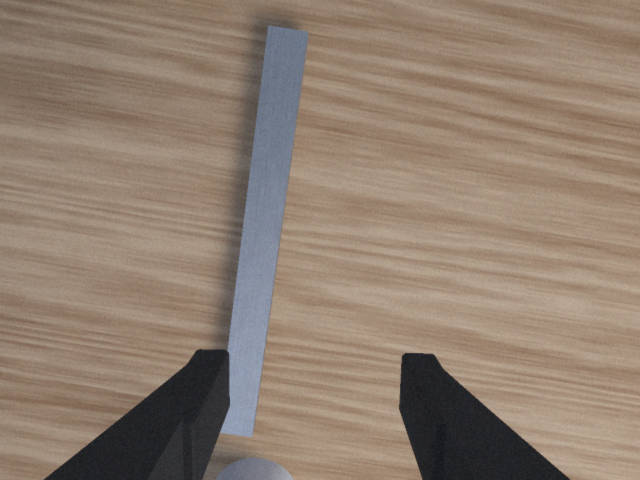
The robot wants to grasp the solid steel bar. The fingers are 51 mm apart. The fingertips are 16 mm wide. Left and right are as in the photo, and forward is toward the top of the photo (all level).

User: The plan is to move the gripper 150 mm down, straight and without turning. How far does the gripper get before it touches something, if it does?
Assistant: About 135 mm

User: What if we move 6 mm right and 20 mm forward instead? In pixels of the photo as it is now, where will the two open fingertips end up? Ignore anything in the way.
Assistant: (249, 315) and (423, 319)

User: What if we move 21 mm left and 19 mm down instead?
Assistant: (179, 354) and (329, 357)

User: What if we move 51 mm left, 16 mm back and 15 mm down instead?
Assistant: (89, 402) and (240, 405)

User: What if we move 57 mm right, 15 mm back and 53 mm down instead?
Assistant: (390, 355) and (511, 357)
